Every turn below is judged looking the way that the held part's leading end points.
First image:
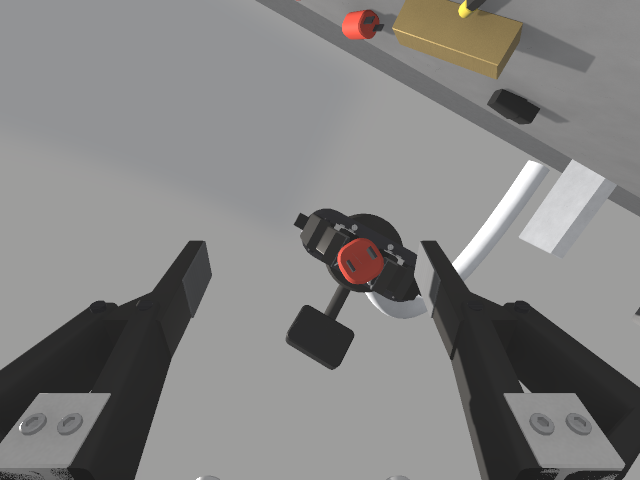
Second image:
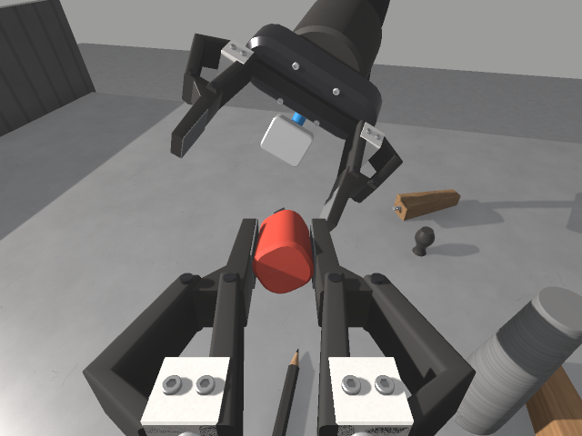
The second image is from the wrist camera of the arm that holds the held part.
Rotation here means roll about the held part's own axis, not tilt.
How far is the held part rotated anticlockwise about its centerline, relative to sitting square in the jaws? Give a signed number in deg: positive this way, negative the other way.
28.6
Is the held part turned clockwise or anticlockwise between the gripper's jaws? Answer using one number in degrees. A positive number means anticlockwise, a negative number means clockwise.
28.6
